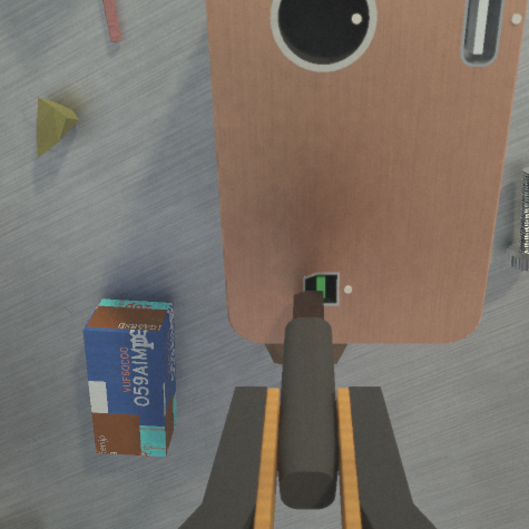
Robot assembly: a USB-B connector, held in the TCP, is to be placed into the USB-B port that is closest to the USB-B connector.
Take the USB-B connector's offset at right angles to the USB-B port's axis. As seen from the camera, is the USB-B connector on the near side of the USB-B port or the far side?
far
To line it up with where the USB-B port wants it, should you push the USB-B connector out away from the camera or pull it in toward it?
Pull in
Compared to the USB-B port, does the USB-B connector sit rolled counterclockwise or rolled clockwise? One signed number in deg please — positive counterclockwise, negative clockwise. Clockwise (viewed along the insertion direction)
0
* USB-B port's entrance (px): (321, 289)
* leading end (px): (308, 303)
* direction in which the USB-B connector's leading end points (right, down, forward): [0.00, -0.38, 0.92]
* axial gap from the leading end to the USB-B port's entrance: 2.6 mm
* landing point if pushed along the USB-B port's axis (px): (308, 297)
